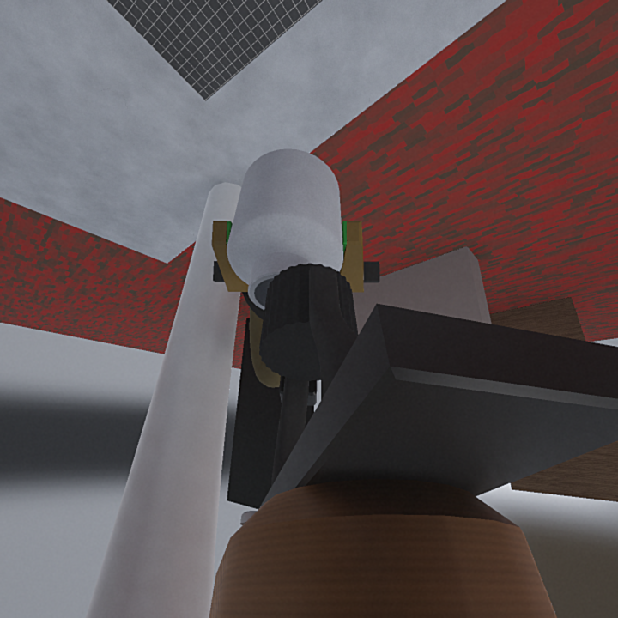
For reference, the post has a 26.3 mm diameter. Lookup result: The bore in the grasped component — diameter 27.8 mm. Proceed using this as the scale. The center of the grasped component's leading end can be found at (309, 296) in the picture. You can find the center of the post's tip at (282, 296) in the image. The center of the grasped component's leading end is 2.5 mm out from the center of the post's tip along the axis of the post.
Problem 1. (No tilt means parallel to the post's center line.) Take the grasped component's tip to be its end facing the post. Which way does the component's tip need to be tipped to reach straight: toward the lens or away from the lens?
Toward the lens, by 9°.

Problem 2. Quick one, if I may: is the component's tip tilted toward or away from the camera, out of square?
Away

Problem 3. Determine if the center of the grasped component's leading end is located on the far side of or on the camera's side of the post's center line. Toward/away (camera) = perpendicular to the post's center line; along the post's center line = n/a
camera's side

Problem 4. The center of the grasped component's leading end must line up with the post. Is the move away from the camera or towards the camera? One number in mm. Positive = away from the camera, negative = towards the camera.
4

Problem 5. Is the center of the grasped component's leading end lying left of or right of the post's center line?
right

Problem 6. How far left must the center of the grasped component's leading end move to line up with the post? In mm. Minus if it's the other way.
10

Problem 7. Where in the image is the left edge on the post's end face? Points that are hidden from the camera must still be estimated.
(249, 294)

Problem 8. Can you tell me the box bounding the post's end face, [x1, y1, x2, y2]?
[249, 274, 315, 314]

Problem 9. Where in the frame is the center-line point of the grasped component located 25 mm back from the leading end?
(309, 352)

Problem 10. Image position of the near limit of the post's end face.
(282, 274)

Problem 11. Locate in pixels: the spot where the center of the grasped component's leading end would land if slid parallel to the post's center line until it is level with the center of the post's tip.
(309, 291)
